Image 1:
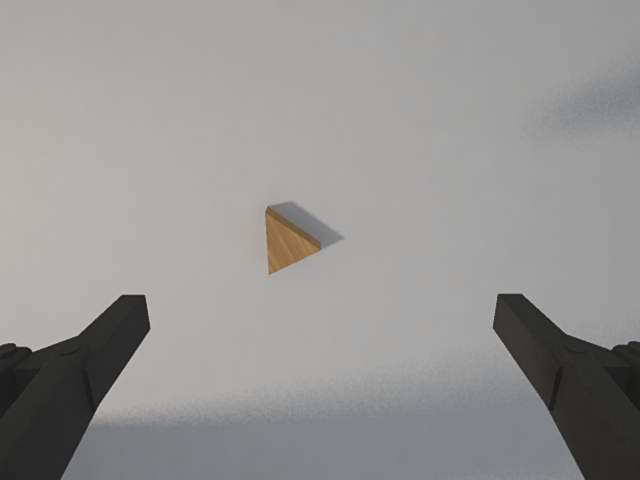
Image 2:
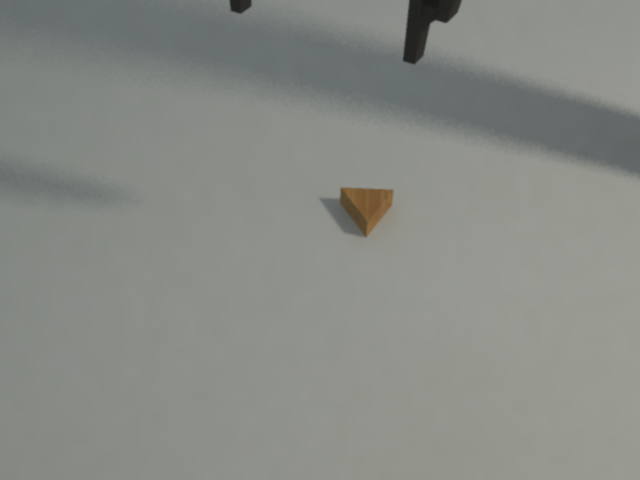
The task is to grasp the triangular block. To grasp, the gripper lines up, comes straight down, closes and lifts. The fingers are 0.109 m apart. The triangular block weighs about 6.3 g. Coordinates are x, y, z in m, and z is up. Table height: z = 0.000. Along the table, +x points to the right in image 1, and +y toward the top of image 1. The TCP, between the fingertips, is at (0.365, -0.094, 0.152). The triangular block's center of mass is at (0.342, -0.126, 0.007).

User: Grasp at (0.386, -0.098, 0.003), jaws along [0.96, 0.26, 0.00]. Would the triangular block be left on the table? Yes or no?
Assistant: Yes
